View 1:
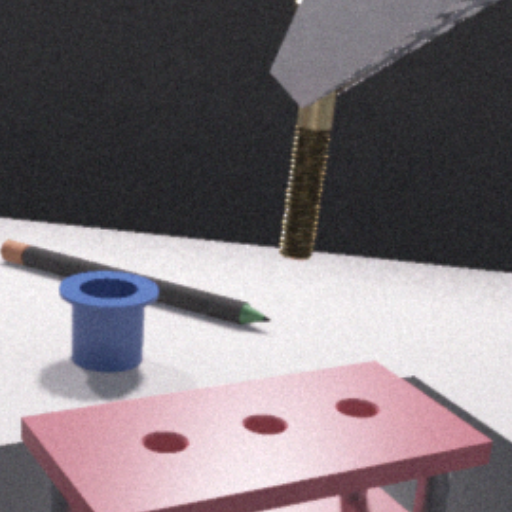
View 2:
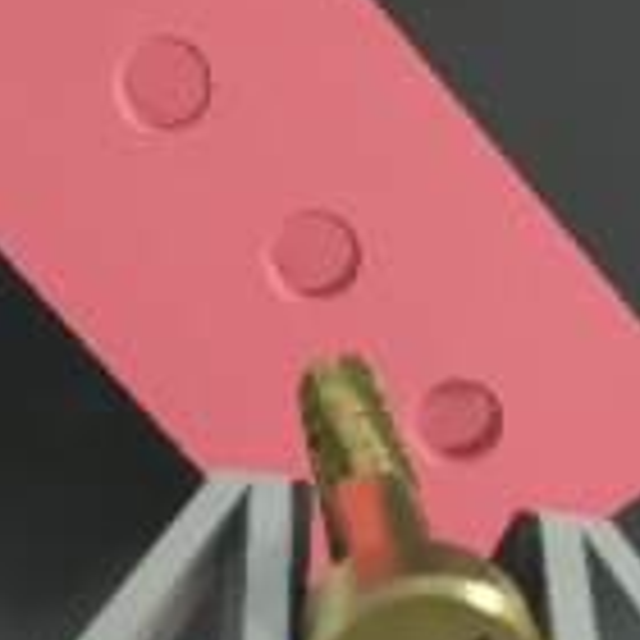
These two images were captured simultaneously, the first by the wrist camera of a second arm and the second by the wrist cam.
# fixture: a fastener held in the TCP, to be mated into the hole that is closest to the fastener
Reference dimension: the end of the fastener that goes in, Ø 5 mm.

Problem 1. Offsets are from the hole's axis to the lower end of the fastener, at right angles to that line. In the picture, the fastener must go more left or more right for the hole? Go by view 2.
More left
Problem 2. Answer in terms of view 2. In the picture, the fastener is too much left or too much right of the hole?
Too much right
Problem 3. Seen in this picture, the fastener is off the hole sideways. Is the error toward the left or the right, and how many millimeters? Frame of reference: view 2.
Toward the right, 0.8 mm
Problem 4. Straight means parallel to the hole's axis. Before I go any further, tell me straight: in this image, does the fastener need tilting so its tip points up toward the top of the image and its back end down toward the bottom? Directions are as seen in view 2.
No
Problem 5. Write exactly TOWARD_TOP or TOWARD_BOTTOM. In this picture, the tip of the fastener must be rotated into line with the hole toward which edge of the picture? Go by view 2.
TOWARD_BOTTOM
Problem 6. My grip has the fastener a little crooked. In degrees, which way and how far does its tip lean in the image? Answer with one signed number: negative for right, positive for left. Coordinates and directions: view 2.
3°
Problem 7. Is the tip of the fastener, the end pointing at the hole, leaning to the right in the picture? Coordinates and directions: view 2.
No
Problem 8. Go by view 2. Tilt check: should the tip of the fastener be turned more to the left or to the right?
right
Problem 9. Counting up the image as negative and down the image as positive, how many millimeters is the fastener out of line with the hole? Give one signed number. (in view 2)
+2.3 mm
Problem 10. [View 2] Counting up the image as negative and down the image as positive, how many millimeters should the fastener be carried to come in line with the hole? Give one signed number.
-2.3 mm
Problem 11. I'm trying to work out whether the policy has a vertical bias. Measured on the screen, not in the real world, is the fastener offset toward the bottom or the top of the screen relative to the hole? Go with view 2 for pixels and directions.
Bottom
